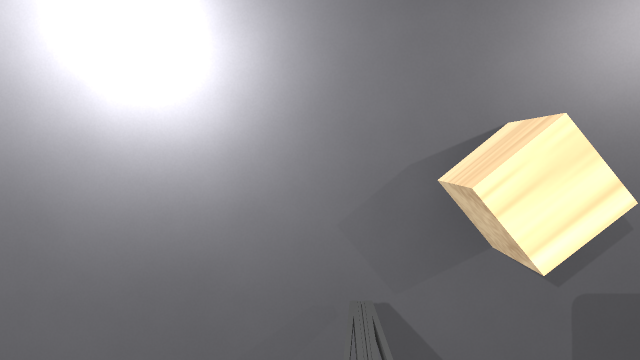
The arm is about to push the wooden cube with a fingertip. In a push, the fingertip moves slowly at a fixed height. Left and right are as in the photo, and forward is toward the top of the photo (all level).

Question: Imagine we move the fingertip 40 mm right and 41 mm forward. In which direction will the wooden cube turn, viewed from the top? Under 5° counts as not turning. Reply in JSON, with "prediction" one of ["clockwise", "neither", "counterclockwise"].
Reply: {"prediction": "clockwise"}
